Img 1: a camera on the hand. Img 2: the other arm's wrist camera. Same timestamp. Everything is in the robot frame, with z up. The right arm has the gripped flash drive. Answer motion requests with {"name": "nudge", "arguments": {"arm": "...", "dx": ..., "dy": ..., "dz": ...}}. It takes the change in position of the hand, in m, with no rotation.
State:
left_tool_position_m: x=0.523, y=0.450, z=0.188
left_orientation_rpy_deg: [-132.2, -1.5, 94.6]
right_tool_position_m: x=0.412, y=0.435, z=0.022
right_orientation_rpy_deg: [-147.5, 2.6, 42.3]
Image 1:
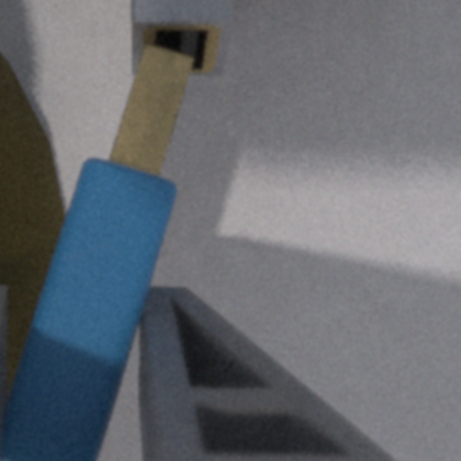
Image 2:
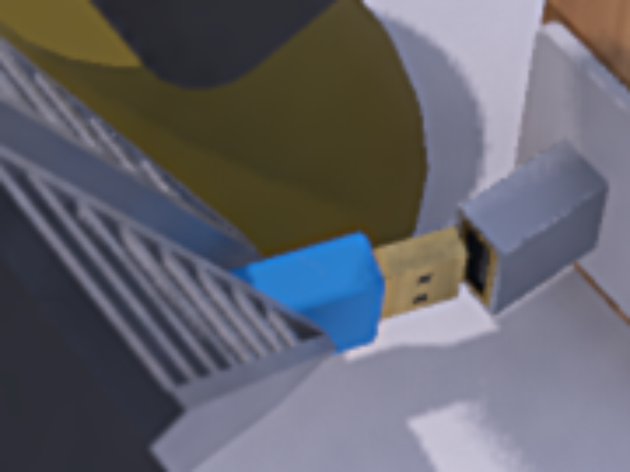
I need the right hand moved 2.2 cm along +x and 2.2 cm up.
{"name": "nudge", "arguments": {"arm": "right", "dx": 0.022, "dy": 0.000, "dz": 0.022}}
